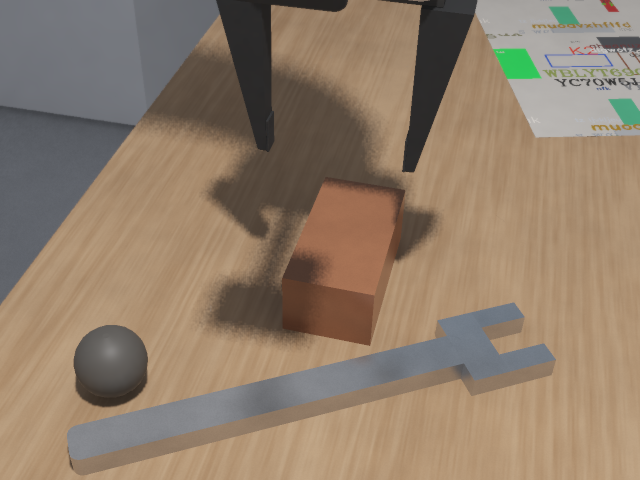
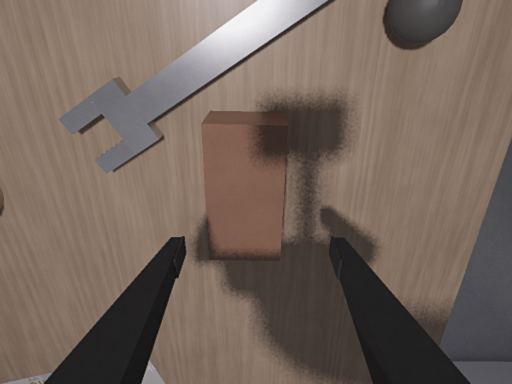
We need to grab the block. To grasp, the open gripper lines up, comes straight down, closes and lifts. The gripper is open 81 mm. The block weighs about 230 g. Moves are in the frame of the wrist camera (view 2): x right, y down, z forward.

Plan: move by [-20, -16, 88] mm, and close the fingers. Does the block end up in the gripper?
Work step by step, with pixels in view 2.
Open fingertips: [185, 208] and [282, 208]
Their height above the table: 12 mm
Way in: clear.
The fingers overlap it by 31 mm from their tips.
Width at the pads: 57 mm
Once gripped, the pads press on it about 5° from head-on.
Weight: about 230 g
Center of mass: [245, 187], 24 mm horizontally from the middle of where it's gripped
The pads can hold that.
Answer: Yes.
